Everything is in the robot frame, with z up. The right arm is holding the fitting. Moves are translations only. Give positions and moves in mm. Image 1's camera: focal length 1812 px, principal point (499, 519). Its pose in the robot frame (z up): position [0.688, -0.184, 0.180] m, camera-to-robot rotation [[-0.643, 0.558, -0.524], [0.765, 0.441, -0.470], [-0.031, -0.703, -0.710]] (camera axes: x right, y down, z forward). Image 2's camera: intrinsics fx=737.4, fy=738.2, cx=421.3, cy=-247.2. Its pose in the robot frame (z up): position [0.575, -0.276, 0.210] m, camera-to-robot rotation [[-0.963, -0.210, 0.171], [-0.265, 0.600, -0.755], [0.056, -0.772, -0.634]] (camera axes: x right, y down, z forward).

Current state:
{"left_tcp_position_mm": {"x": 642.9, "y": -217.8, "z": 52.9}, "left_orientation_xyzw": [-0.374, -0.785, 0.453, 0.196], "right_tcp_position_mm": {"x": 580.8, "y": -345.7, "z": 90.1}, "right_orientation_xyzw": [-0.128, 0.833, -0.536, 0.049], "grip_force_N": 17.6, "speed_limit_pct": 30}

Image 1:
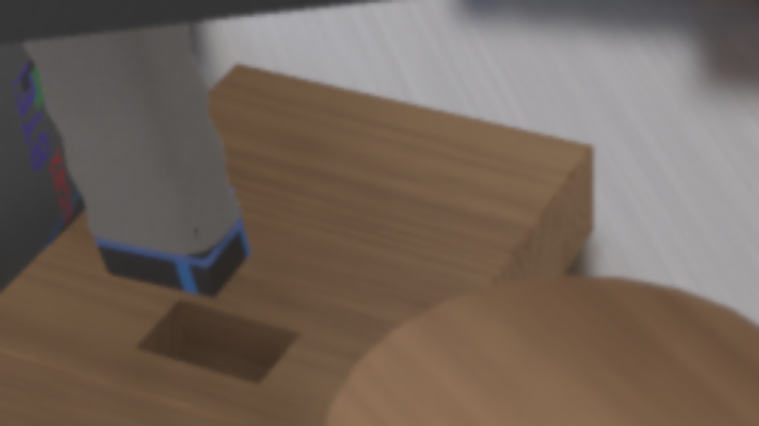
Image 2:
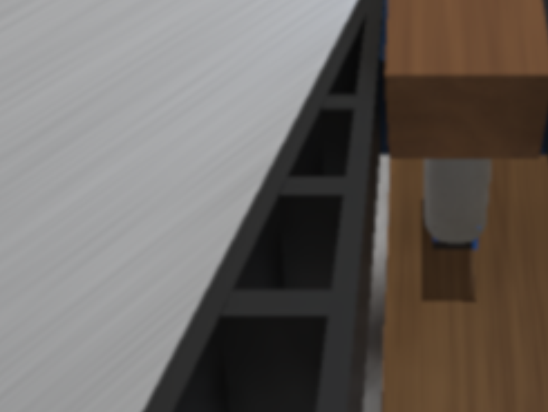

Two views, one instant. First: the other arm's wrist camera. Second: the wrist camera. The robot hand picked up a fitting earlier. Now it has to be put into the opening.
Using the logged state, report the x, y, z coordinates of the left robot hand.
{"x": 642.9, "y": -217.8, "z": 52.9}
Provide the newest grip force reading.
17.6 N
